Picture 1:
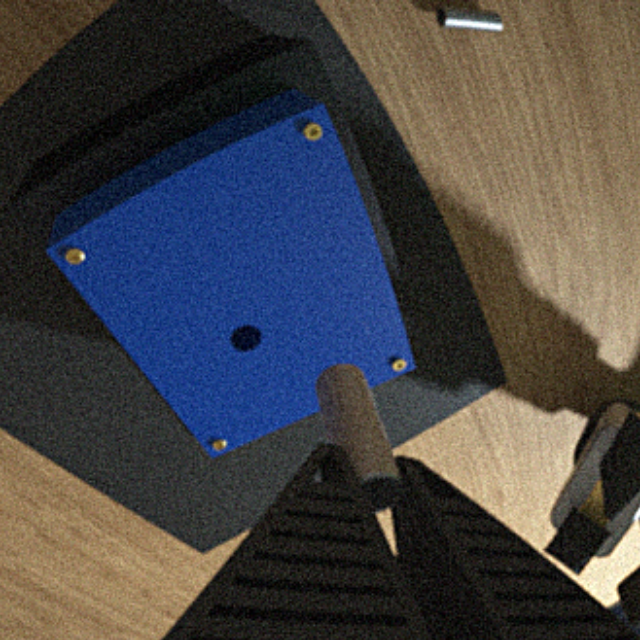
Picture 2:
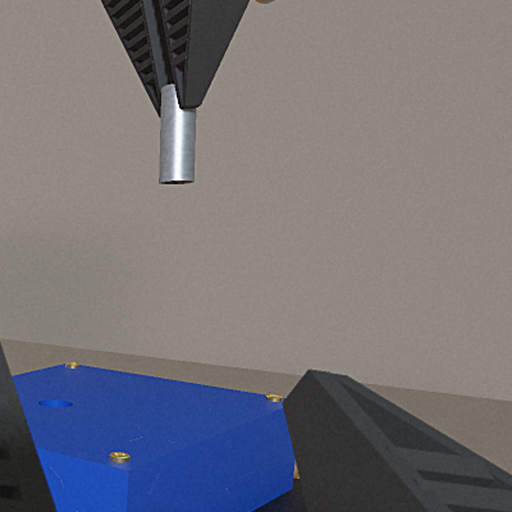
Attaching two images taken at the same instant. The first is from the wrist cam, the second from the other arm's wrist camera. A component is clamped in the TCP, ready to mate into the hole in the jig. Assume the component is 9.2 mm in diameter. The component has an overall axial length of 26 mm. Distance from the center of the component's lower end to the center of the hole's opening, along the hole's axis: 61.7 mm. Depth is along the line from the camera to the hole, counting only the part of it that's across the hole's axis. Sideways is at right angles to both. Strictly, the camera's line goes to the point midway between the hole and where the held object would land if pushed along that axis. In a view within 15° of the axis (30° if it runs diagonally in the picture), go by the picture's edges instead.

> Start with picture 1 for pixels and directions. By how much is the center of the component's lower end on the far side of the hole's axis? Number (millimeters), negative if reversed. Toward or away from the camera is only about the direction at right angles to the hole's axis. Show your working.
Picture 1: tip at (340, 384), hole at (245, 338)
Picture 2: tip at (176, 182), hole at (55, 403)
Let g be the gap along the axis, d the offset away from picture 1's camera, and s the offset to the right in picture 1
s ≈ 16.0 mm
In picture 1 it looks 12.6 mm out along the axis: 0.59 g + 0.81 d - 0.07 s = 12.6
In picture 2 it looks 62.7 mm out along the axis: 0.97 g - 0.18 d - 0.14 s = 62.7
Solving: g = 61.7 mm, d = -28.0 mm
So: -28.0

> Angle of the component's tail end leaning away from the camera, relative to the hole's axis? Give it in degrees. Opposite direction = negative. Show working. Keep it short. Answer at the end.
If it were straight, the component would be seen about 44° from end-on
It's seen about 40° from end-on
Its tail end leans 44 - 40 = 4° nearer to the camera, so its tip points further from the camera
So: -4

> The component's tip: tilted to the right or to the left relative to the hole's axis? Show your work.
Tip at (340, 384)
20 mm back along its center line: (365, 466)
If it were straight, that would be at (378, 468)
The difference has a component of 12.5 px to the left
At about 6.5 px/mm, that's 12.5 / 6.5 = 1.9 mm
Its tail end leans asin(1.9 / 20) = 5° that way, so its tip points to the right
So: Right
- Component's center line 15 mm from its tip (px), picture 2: (178, 127)
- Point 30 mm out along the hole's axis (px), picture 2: (60, 298)
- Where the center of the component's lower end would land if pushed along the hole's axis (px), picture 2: (161, 399)
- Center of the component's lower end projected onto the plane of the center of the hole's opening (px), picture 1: (266, 240)

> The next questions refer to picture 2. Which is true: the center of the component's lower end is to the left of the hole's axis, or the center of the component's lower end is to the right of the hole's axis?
Right
